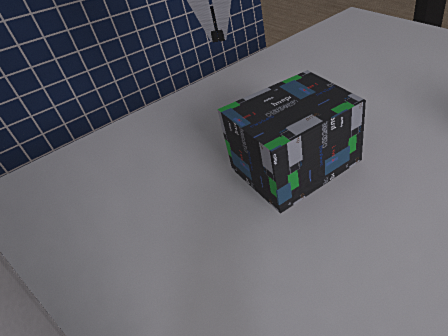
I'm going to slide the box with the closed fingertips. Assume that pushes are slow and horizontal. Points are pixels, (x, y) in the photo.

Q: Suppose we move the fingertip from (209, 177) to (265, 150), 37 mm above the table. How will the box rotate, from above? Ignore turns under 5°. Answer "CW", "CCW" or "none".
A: none
